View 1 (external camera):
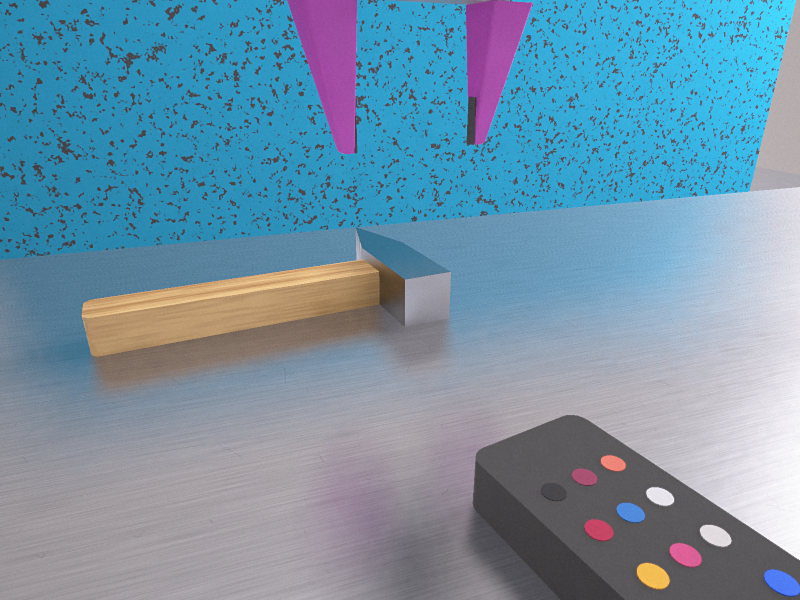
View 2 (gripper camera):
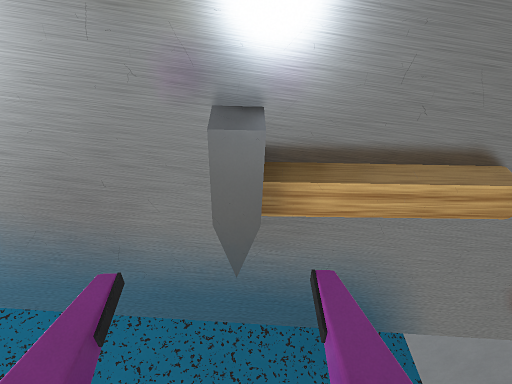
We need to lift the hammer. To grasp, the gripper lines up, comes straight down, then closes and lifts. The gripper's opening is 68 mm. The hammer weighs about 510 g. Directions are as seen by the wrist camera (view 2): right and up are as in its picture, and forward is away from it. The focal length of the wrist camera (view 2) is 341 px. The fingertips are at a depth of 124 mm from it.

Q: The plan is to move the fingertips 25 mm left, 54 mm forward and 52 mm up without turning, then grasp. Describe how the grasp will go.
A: A finger hits the hammer on the way in.
